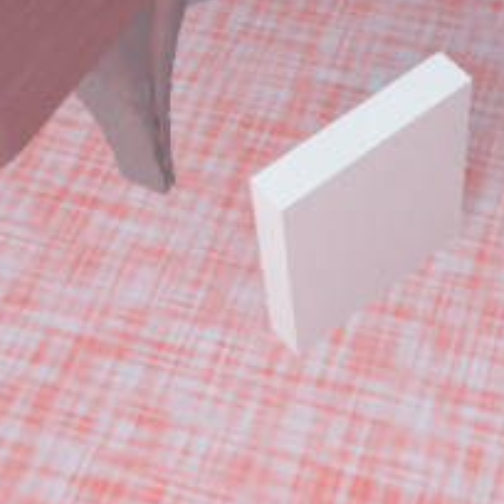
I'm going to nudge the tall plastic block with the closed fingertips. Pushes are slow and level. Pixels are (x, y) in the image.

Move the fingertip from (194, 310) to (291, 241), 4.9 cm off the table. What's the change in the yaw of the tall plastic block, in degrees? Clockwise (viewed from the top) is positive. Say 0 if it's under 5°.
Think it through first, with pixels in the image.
In the image, it goes mostly right.
The center of mass is at (366, 209). Projected to the push's height, it's at (365, 187).
The push's line passes through the center of mass.
Pushing right, through the center of mass, slides it with almost no turn.
Answer: 0
